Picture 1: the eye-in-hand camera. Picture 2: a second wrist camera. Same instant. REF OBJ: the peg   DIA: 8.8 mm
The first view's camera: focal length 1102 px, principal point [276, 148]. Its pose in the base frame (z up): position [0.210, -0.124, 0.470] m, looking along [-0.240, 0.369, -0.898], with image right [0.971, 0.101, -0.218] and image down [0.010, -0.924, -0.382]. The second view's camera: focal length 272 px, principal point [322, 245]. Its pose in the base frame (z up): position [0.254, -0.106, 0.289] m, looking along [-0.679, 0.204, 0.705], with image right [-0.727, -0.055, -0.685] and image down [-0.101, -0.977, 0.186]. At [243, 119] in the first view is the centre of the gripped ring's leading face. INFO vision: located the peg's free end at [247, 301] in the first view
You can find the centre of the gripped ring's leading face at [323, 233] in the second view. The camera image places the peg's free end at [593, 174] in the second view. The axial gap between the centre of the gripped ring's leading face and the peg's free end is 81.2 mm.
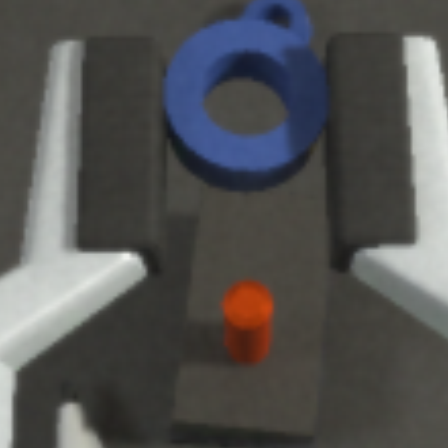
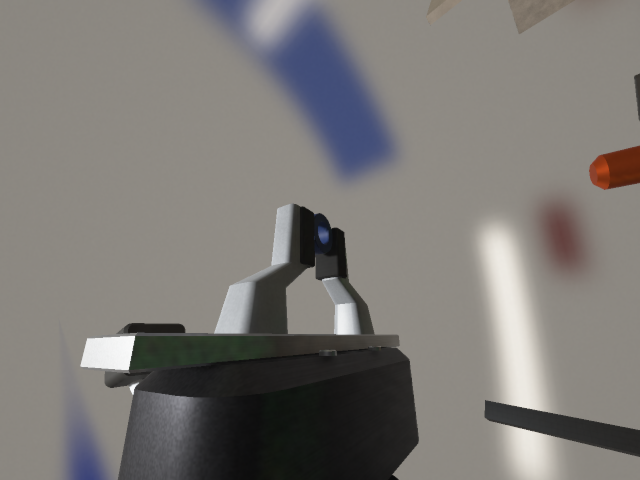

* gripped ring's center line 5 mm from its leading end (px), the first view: [246, 100]
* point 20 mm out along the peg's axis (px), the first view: [247, 271]
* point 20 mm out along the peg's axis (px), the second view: [499, 194]
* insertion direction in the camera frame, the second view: [0.84, -0.16, -0.52]
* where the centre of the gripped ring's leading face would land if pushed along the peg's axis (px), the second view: [593, 175]
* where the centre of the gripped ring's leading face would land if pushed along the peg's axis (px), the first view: [246, 302]
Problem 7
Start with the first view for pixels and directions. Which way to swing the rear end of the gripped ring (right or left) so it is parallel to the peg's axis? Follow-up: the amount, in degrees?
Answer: 4° left
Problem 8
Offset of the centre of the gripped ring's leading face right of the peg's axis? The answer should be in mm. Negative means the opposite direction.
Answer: 0
